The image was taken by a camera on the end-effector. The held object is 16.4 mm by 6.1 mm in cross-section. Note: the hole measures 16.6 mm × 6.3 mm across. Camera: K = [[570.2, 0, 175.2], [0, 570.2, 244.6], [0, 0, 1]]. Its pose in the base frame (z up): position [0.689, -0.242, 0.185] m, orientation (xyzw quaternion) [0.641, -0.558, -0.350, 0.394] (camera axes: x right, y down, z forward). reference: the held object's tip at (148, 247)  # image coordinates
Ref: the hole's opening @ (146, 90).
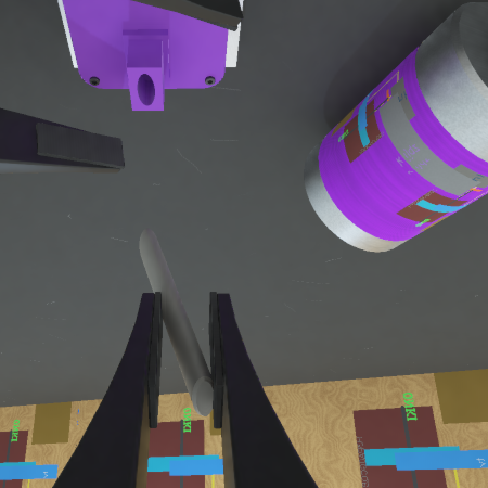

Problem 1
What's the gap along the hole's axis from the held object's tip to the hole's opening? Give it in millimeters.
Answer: 61.7 mm
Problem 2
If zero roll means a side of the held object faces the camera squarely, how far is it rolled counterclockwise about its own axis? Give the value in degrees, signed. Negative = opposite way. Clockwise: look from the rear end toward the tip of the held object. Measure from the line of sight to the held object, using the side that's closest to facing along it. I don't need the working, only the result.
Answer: -10
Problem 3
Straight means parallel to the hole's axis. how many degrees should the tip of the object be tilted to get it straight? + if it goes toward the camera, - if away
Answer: +24°
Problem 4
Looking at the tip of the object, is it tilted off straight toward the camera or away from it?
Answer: Away
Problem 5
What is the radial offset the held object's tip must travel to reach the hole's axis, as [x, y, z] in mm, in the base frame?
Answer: [0.7, 2.9, 0.0]
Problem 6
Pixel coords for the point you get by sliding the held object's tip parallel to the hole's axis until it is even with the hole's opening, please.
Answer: (154, 92)
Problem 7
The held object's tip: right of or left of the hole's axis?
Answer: Right
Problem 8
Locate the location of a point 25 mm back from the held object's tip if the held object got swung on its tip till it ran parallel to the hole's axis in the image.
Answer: (146, 324)
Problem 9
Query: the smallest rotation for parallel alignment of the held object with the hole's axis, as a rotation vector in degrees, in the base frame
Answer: [-13, -24, 0]
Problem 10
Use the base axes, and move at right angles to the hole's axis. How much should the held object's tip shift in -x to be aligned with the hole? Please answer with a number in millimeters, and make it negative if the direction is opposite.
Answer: -0.7
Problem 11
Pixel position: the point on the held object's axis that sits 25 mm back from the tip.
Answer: (169, 303)
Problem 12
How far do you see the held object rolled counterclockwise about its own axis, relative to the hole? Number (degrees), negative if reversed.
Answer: 0
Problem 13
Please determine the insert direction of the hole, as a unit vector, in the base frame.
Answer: [0.00, 0.00, -1.00]
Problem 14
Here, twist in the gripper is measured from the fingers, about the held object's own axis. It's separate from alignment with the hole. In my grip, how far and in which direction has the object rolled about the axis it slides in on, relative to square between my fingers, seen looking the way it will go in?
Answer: 3° counterclockwise
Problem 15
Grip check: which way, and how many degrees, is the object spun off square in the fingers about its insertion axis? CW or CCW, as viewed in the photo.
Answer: CCW 3°
